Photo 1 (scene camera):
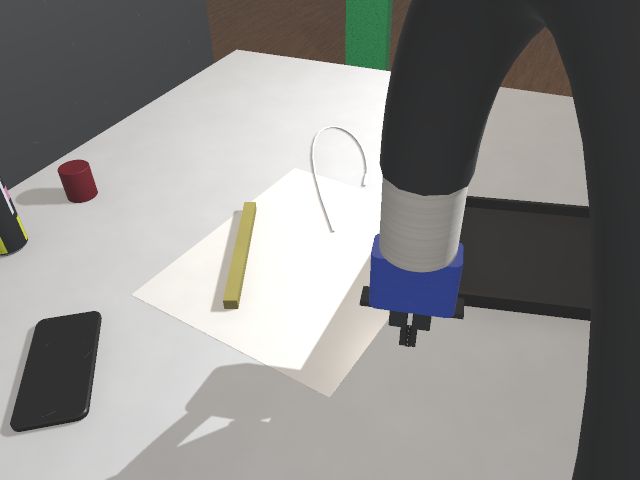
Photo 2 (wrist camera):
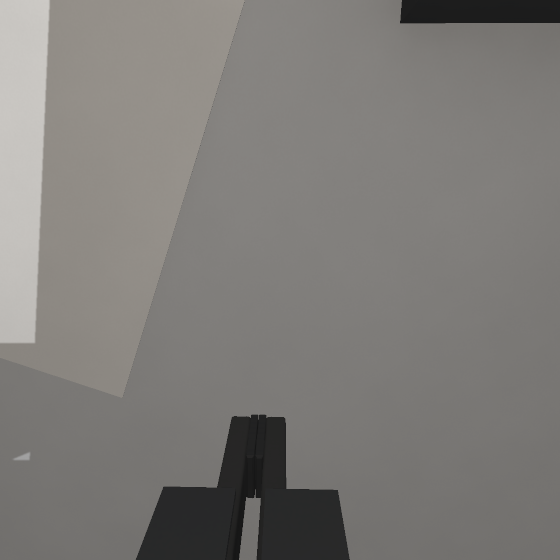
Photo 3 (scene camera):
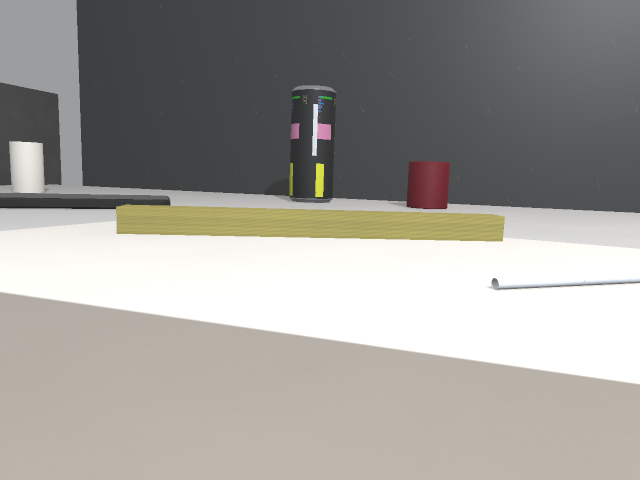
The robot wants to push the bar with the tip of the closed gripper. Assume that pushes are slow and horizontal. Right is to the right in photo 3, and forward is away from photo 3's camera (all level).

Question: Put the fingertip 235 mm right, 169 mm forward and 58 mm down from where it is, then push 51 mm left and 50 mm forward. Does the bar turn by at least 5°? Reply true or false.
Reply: false
